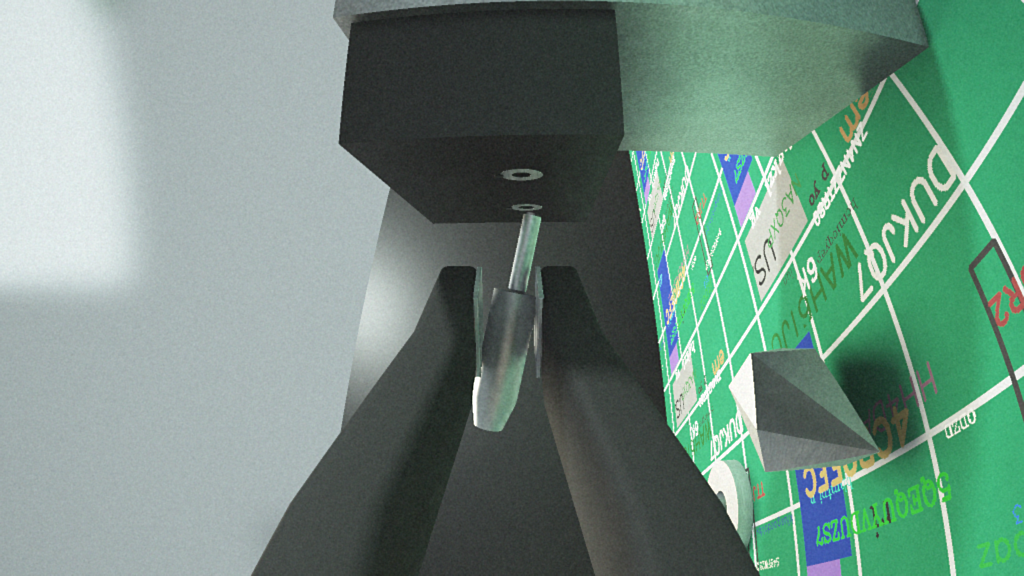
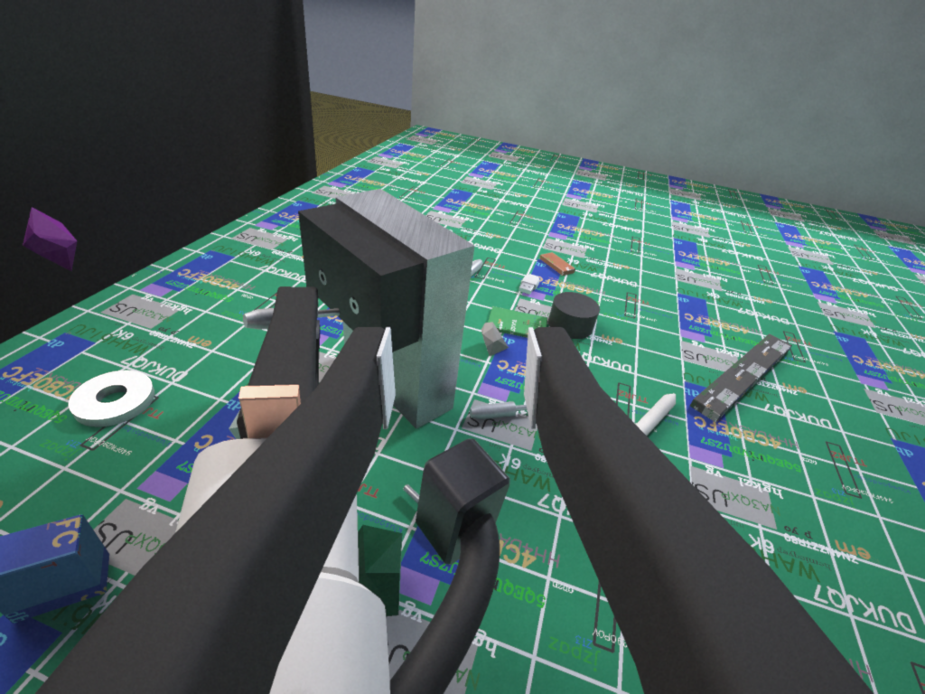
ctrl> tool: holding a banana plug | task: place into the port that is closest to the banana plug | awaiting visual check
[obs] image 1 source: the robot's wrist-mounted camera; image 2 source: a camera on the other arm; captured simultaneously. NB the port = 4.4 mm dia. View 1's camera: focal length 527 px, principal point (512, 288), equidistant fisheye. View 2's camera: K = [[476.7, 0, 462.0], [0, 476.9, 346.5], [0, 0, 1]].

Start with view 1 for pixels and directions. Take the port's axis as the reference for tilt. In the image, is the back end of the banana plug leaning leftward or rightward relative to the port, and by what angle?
Leftward, 12°

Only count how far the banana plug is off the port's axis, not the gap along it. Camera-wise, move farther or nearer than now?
Nearer

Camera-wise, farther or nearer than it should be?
Farther

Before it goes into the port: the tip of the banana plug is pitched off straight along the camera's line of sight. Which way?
Toward the lens

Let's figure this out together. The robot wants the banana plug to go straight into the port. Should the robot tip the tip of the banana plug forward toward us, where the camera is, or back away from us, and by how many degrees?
Back away from us, 5 degrees.

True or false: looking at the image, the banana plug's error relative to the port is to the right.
True

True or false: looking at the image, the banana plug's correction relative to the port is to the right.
False

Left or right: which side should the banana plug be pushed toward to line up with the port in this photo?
left
